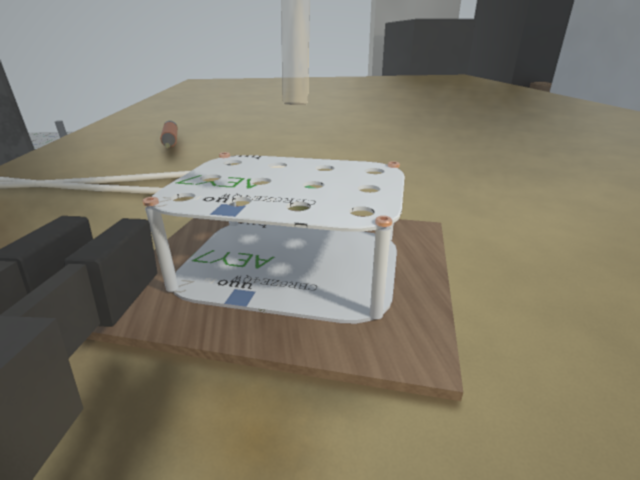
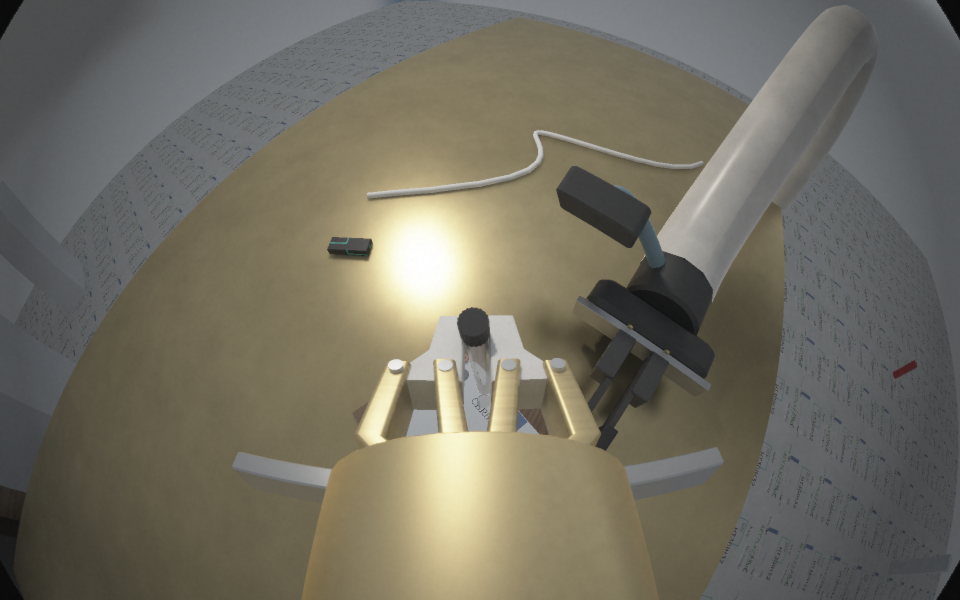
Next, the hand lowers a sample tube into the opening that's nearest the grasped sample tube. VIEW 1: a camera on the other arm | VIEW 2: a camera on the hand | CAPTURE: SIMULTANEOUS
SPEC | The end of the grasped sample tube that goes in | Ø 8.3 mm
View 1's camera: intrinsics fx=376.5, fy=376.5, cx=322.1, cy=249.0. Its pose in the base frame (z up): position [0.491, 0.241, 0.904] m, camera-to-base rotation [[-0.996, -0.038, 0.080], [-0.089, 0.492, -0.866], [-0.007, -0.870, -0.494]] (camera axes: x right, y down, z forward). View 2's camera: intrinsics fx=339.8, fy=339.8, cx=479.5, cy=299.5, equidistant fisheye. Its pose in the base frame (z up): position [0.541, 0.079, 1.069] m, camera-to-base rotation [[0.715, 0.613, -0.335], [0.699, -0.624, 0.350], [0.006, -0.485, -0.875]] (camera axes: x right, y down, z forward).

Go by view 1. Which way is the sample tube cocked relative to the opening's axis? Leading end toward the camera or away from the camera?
Toward
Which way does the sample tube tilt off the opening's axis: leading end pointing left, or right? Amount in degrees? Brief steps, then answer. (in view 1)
Leading end at (295, 103)
20 mm back along its center line: (295, 31)
If it were straight, that would be at (292, 31)
The difference has a component of 3.2 px right
At about 3.41 px/mm, that's 3.2 / 3.41 = 0.9 mm
Its upper end leans asin(0.9 / 20) = 3° that way, so its leading end points left
Answer: Left, 3°
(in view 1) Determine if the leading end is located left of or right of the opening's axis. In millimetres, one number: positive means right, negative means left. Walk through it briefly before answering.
Leading end at (295, 103), opening at (298, 206)
Gap along the axis ≈ 35.4 mm
Pushed straight in, it lands at (299, 206)
Its miss has a component of 0.6 px right
Scale that way ≈ 2.74 px/mm
Offset = 0.6 / 2.74 = 0.2 mm
Answer: +0.2
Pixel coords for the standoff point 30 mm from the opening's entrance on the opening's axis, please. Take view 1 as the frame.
(295, 121)
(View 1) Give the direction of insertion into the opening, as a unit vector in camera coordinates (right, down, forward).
[0.01, 0.87, 0.49]
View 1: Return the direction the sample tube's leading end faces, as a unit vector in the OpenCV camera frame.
[-0.04, 0.89, 0.46]
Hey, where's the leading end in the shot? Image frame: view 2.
(484, 387)
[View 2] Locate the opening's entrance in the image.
(483, 401)
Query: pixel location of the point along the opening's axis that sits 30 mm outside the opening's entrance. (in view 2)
(484, 390)
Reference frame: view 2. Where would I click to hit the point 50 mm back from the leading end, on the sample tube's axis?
(479, 359)
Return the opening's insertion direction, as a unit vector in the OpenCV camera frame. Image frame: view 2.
[-0.01, 0.48, 0.87]
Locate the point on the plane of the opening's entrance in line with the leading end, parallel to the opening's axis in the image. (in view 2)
(483, 400)
